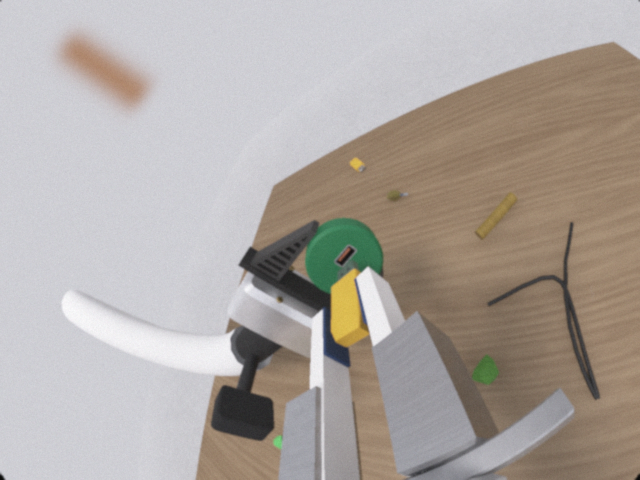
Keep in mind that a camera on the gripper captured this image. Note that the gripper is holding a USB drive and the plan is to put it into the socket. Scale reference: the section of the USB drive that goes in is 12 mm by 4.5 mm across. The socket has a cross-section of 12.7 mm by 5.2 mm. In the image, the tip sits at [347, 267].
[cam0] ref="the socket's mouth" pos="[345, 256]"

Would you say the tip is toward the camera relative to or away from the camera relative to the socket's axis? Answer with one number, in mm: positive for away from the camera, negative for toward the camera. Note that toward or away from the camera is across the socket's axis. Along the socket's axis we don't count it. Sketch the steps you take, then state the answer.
Tip at [347, 267], socket at [345, 256]
Gap along the axis ≈ 8.1 mm
Pushed straight in, it lands at [346, 260]
Its miss has a component of 4.8 px away from the camera
Scale that way ≈ 1.54 px/mm
Offset = 4.8 / 1.54 = 3.1 mm
=> 3.1
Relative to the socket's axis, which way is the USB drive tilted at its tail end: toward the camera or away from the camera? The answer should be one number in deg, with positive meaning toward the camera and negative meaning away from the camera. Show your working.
If it were straight, the USB drive would be seen about 29° from end-on
It's seen about 39° from end-on
Its tail end leans 39 - 29 = 10° away from the camera, so its tip points toward the camera
=> -10
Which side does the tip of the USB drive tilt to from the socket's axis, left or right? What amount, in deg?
Right, 5°
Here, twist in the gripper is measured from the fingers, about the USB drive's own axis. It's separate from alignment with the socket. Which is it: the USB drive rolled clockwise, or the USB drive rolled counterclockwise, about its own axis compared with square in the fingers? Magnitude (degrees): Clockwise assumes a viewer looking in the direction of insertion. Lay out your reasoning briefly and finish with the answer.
Across its tip, its midline runs from [340, 273] to [355, 261]
Square in the fingers, that would run from [340, 273] to [355, 261]
So it's rolled about 0°
=> 0°
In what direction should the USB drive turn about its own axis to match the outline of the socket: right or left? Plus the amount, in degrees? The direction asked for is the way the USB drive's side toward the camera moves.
Left, 4°
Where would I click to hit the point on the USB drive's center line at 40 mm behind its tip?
[351, 325]
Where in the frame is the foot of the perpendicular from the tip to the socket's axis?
[346, 262]
